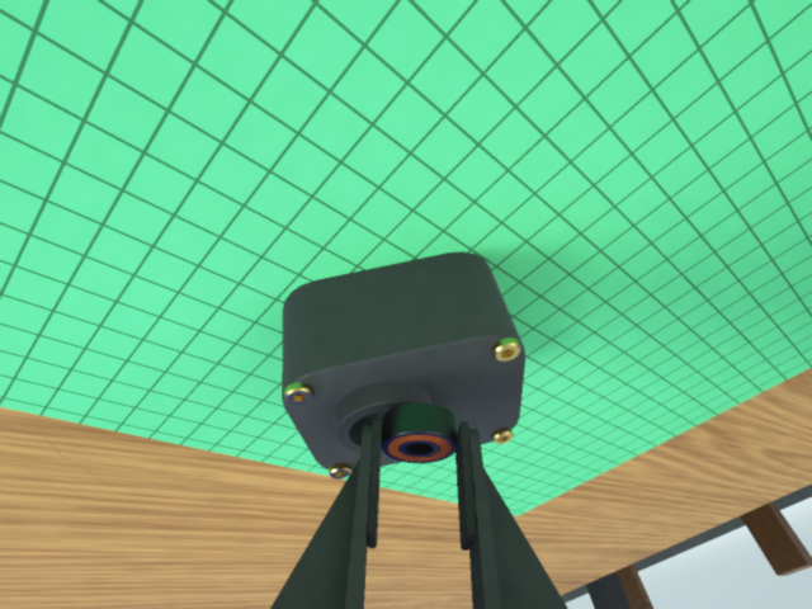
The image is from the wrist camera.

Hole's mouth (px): (386, 430)
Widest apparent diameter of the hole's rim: 74 px
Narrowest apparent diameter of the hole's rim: 37 px
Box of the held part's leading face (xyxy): [382, 403, 455, 436]
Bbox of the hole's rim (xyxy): [348, 409, 422, 448]
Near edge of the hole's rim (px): (381, 411)
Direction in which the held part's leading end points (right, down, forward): [0.01, -0.77, 0.64]
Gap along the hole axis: 2.3 mm
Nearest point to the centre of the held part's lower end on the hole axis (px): (387, 438)
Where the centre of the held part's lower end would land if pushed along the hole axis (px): (417, 412)
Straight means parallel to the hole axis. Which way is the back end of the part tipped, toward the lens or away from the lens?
Away from the lens
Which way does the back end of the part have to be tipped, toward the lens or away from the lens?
Toward the lens
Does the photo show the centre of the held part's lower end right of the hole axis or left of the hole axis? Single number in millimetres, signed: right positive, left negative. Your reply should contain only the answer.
8.2
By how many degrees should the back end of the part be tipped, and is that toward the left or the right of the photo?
10°, toward the right.
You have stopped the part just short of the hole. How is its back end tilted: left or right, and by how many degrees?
Left, 10°
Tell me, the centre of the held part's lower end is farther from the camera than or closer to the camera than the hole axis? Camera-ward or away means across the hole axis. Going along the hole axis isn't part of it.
Closer
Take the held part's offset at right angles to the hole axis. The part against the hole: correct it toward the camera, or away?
away
